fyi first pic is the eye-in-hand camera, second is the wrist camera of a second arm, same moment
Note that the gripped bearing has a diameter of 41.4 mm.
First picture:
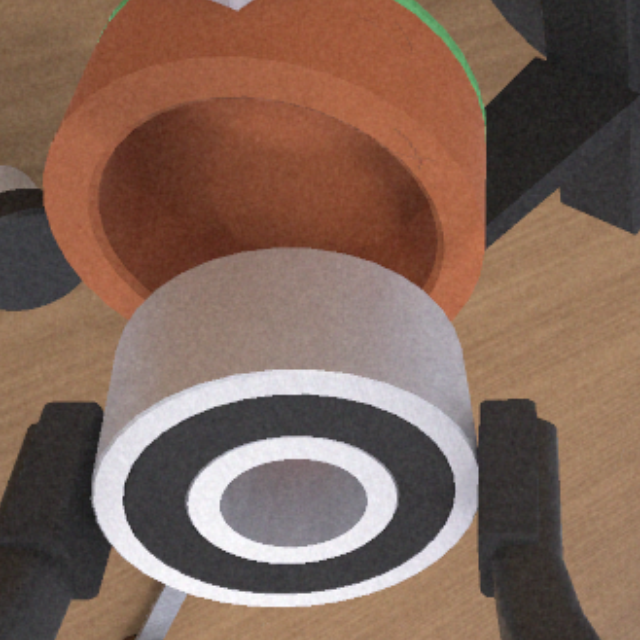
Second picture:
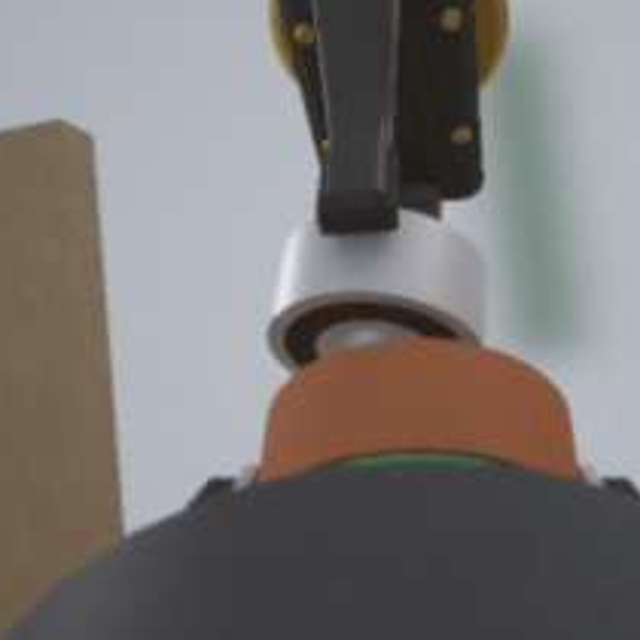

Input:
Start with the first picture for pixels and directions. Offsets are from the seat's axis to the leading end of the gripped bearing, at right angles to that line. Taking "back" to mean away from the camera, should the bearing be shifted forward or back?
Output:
forward

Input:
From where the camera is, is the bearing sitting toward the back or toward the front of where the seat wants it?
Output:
back

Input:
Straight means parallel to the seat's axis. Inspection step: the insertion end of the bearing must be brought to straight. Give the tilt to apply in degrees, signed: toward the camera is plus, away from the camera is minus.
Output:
8°

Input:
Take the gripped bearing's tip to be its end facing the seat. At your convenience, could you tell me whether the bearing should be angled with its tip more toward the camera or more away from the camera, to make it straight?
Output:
Toward

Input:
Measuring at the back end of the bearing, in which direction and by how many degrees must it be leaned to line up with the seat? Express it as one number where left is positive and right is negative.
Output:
+6°

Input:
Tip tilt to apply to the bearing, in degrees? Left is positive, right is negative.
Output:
-6°

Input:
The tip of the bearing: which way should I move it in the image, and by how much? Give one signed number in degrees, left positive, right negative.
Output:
-6°

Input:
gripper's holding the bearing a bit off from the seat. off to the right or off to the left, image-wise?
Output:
to the right

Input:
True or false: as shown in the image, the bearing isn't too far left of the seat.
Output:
True

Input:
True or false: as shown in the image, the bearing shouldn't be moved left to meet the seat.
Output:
False
